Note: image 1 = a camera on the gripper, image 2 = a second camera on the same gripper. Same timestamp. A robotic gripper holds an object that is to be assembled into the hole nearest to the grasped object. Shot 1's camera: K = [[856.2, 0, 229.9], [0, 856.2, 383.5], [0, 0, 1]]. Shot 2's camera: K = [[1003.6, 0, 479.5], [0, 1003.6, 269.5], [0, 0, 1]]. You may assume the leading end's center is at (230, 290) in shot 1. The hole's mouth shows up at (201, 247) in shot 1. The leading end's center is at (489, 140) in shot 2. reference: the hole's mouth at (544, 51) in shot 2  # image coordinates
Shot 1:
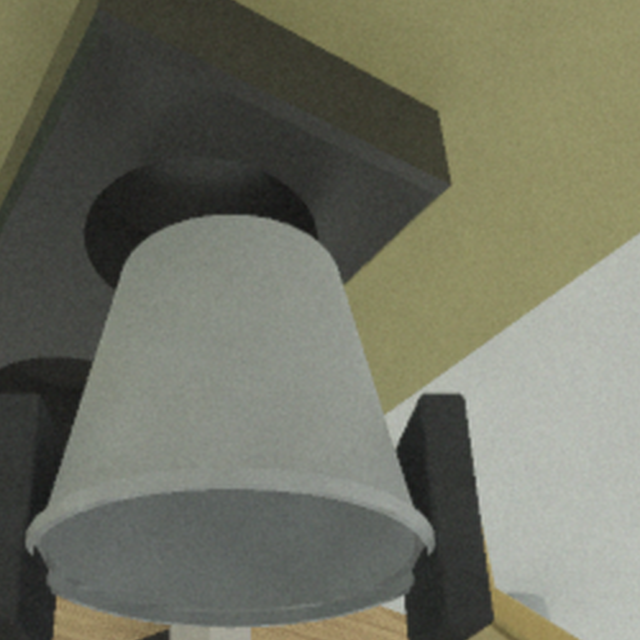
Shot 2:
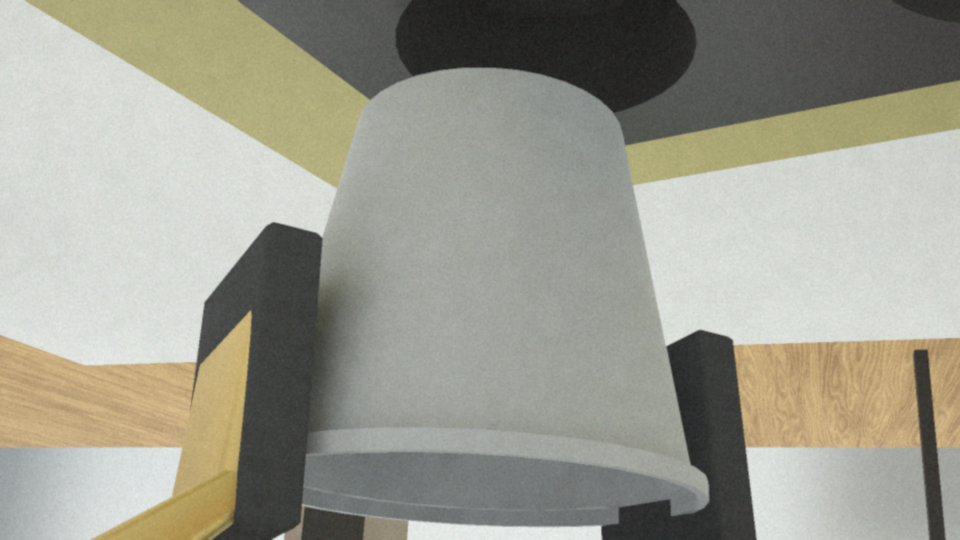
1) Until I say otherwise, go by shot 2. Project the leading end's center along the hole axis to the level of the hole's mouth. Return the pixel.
(494, 53)
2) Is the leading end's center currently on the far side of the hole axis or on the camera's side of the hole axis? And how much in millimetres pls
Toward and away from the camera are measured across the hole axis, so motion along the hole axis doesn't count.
1.1 mm to the far side
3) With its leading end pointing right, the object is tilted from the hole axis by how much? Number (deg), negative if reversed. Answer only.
0
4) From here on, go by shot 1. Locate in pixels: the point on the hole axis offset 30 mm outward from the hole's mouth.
(194, 399)
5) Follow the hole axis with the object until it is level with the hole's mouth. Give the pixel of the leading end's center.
(231, 229)
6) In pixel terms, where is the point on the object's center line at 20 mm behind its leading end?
(230, 402)
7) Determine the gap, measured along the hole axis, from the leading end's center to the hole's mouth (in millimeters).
12.7
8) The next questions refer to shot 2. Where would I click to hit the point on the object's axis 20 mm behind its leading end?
(482, 287)
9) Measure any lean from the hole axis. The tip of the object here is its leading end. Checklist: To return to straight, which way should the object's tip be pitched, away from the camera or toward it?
The tip should be pitched 2° toward the camera.
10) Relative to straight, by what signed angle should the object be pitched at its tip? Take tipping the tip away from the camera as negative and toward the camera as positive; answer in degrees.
+2°
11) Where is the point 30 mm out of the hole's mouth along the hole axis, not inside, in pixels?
(535, 268)
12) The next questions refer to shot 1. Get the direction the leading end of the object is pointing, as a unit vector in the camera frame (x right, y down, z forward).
[0.00, -0.85, 0.52]
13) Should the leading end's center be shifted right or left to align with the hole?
left
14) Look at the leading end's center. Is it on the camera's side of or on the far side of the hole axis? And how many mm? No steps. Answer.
4.4 mm to the camera's side
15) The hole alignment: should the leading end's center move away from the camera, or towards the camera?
away
